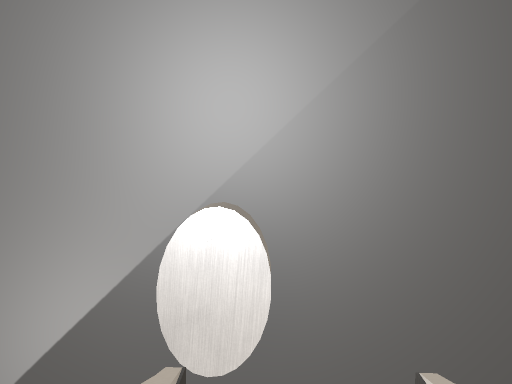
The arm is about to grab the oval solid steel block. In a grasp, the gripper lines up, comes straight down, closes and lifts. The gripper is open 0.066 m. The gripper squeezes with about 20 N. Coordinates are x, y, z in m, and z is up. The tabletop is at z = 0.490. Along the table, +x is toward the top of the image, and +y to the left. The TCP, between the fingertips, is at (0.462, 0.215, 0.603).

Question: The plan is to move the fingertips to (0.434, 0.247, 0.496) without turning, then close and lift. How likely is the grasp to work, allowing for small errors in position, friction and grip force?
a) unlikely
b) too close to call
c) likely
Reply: b

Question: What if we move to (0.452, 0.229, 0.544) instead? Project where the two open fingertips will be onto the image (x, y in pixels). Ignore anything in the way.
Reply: (175, 336) and (335, 340)

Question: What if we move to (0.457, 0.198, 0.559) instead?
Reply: (250, 338) and (424, 342)

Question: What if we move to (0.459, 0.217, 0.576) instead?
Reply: (193, 350) and (385, 354)
